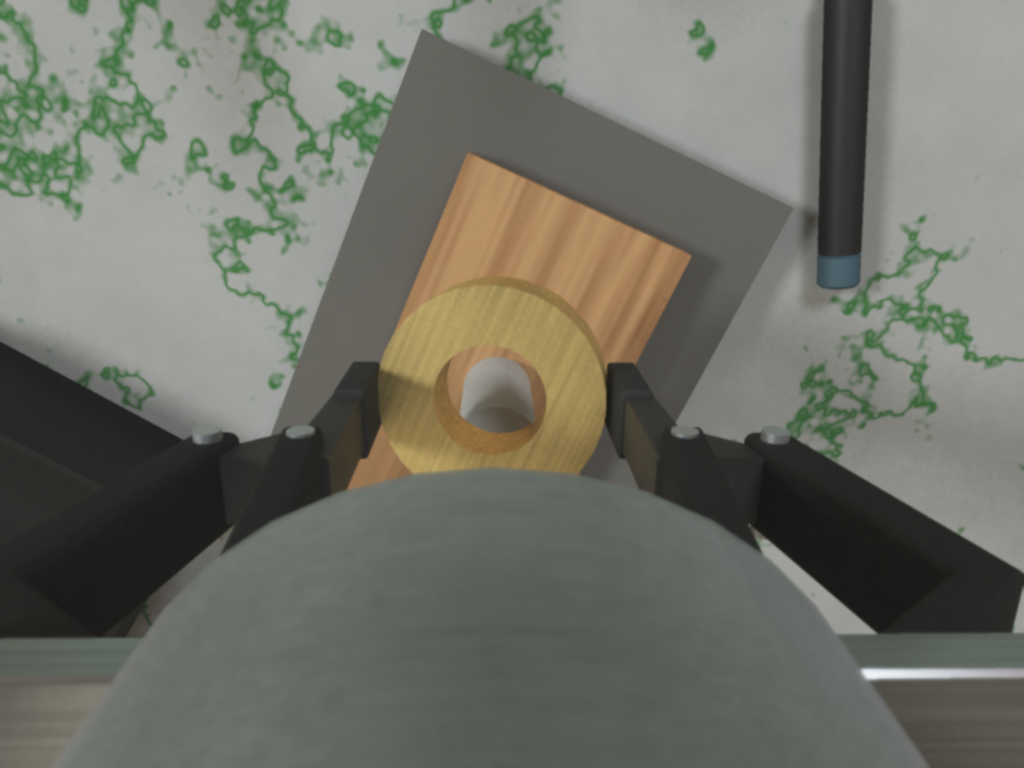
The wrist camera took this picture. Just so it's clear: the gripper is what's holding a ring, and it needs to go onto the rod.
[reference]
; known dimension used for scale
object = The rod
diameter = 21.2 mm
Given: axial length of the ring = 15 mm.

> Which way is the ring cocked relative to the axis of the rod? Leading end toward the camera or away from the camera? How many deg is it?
Away, 3°
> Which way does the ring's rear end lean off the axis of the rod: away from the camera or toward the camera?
Toward
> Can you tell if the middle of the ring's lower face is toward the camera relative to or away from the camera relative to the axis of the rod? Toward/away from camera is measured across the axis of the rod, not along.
Toward
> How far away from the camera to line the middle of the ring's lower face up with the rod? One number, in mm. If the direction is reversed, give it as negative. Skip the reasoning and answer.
21.2
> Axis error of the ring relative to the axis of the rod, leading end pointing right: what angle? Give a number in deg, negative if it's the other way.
9
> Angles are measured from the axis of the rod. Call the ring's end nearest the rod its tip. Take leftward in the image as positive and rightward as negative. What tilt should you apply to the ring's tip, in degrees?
9°
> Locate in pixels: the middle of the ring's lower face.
(499, 383)
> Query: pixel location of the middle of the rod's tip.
(497, 444)
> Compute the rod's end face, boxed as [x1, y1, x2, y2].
[456, 406, 537, 481]
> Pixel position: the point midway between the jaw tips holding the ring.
(493, 392)
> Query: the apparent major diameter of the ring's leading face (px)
213 px
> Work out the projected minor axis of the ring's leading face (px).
202 px
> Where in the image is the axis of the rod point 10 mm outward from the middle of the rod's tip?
(497, 460)
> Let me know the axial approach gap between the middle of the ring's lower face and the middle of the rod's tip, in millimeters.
12.4 mm
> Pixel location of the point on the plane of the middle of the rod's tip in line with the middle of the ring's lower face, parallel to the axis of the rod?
(498, 367)
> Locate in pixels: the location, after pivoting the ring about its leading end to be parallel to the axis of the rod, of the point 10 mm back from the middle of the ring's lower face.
(499, 397)
